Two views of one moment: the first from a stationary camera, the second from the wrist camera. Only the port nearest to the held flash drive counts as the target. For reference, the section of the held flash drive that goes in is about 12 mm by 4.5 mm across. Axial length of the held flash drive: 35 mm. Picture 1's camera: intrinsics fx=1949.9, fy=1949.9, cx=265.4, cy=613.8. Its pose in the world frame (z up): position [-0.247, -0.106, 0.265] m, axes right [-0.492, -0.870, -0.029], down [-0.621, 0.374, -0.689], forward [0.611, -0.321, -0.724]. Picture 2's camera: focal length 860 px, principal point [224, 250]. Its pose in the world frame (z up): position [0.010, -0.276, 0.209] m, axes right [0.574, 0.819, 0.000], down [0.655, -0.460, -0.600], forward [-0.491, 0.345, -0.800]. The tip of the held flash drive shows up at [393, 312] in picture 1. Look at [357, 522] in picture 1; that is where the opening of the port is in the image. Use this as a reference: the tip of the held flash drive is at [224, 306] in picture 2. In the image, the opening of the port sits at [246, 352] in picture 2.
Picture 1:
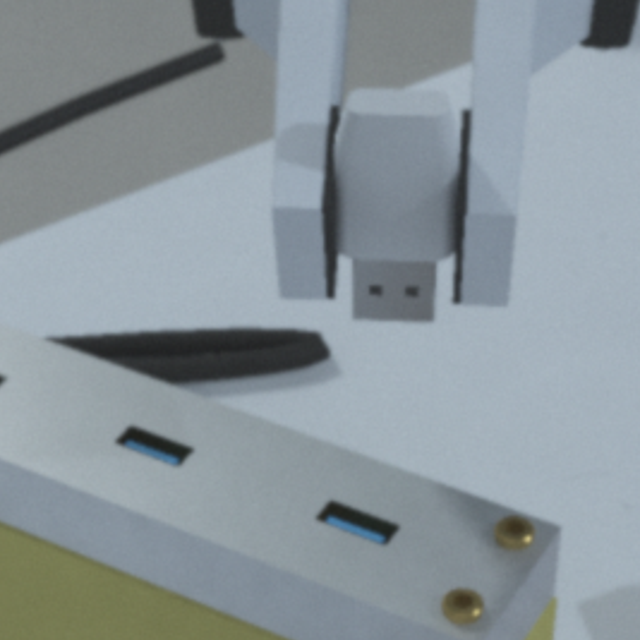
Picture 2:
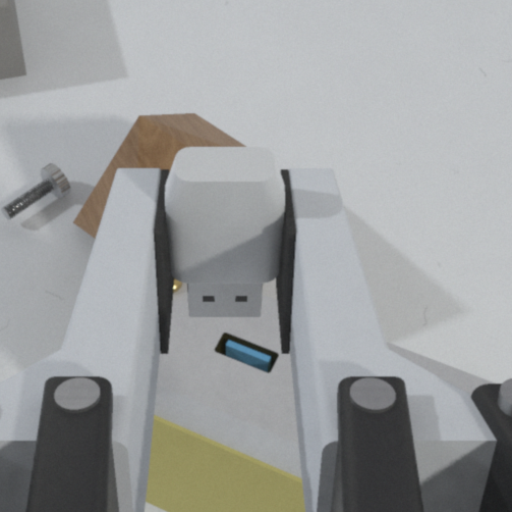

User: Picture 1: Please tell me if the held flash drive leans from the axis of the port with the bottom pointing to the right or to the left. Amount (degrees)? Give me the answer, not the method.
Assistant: 0°

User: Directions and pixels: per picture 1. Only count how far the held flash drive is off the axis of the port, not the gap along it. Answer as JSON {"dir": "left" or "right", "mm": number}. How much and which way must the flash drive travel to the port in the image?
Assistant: {"dir": "left", "mm": 5}

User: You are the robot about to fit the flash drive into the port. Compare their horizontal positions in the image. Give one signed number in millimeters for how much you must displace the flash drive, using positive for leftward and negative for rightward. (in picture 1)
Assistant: +5 mm

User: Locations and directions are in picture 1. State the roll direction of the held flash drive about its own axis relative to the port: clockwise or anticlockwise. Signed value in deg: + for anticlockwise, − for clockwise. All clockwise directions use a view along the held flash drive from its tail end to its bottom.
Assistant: 25

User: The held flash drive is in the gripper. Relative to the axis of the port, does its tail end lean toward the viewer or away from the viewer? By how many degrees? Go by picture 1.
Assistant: 0°

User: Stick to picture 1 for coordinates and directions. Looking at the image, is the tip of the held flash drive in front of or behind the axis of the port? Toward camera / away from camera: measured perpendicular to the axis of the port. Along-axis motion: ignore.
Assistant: behind

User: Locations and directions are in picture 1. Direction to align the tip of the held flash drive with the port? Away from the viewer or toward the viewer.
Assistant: toward

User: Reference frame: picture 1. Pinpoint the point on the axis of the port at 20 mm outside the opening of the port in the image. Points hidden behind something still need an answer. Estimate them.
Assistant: [358, 424]

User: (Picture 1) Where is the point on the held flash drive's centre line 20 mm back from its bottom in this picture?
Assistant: [396, 197]

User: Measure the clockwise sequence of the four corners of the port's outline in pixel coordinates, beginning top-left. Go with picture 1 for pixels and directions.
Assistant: [330, 499], [401, 525], [386, 546], [313, 519]

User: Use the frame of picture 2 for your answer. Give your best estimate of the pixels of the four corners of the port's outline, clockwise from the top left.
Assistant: [223, 331], [279, 353], [270, 374], [213, 351]

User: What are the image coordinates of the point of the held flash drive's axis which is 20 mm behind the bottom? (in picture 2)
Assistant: [224, 232]

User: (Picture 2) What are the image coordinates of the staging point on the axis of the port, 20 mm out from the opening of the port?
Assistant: [248, 298]

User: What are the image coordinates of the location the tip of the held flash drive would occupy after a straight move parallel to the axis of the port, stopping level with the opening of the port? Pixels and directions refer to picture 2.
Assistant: [224, 397]

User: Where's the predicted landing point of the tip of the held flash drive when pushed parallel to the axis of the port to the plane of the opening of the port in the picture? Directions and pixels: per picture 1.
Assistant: [390, 479]

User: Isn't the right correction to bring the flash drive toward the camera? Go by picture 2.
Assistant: No

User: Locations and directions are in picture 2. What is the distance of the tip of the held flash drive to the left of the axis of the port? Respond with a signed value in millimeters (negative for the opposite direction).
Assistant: 4

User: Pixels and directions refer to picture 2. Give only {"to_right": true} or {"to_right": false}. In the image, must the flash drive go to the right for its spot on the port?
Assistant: {"to_right": true}
